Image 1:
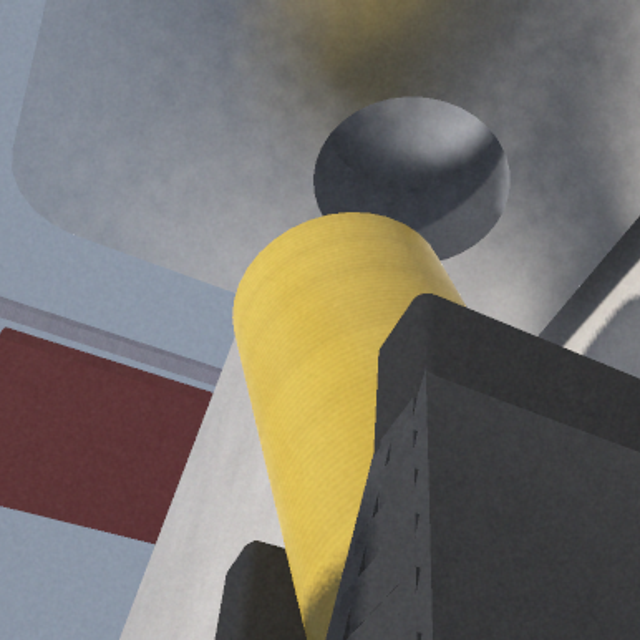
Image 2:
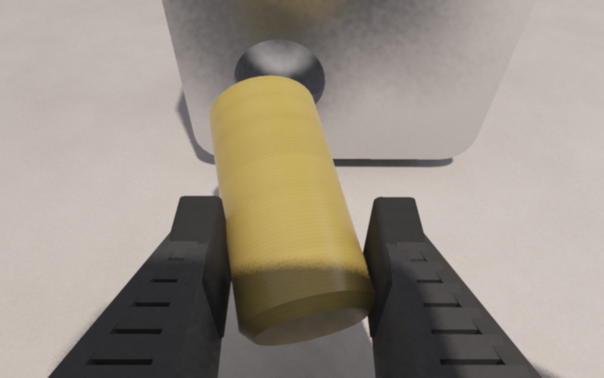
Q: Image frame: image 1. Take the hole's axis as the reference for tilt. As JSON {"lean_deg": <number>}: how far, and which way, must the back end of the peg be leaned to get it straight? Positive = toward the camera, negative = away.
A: {"lean_deg": -7}
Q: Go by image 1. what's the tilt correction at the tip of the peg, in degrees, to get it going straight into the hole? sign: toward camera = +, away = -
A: +7°
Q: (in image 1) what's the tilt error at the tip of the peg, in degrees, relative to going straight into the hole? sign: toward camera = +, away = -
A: -7°
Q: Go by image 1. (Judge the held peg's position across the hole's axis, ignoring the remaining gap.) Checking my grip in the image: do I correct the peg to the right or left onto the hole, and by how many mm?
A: Right, 8 mm
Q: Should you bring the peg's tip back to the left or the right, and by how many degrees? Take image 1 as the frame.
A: The right, 15°
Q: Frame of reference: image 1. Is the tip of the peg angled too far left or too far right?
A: Too far left
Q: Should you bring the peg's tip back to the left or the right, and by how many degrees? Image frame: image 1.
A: The right, 15°
